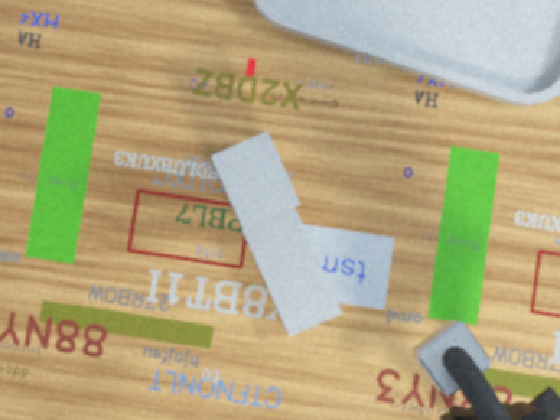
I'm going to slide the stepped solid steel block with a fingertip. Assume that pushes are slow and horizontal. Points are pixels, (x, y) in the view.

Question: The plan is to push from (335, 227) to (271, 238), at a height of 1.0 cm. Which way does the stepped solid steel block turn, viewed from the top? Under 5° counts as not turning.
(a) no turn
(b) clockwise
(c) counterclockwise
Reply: b
